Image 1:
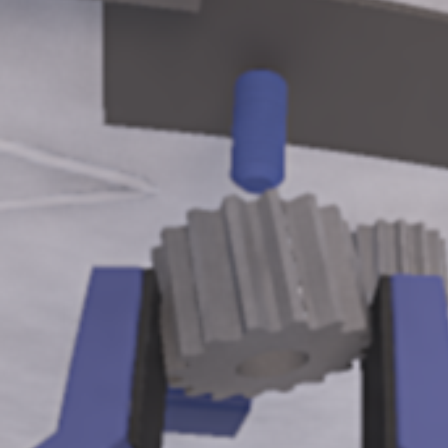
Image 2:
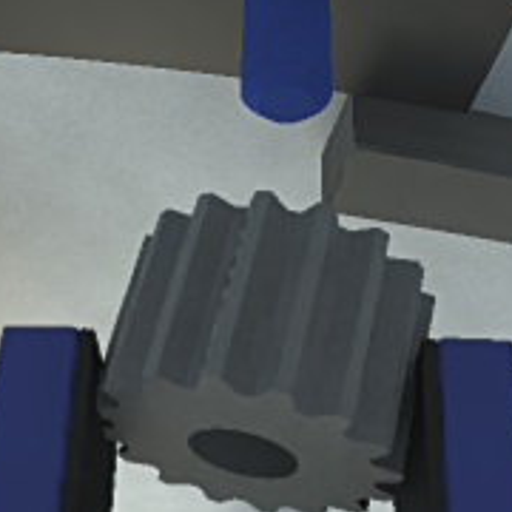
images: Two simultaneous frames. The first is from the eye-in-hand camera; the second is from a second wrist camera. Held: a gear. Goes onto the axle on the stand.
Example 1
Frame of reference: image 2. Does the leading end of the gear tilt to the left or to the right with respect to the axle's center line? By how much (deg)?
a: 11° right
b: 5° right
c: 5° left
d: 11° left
a
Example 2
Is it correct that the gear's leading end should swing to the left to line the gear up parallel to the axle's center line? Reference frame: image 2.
Yes
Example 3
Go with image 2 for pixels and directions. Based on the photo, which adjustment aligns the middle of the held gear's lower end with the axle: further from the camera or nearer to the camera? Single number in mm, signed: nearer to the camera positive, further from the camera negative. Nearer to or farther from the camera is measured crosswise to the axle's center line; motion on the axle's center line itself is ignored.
8.8
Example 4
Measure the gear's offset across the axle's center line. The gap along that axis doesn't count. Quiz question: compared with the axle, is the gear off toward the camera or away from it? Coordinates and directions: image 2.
Away from it
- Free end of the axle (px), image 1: (257, 185)
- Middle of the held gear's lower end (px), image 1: (250, 245)
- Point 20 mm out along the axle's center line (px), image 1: (253, 286)
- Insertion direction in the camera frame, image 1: [0.04, -0.93, 0.36]
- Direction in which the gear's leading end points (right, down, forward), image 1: [-0.16, -0.92, 0.35]
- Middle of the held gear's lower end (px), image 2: (286, 283)
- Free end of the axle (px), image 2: (286, 105)
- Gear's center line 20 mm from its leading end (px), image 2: (243, 453)
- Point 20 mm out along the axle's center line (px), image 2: (284, 261)
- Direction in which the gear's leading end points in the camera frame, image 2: [0.23, -0.89, 0.39]
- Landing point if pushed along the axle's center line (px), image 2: (288, 156)
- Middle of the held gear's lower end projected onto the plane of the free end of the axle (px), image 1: (253, 157)
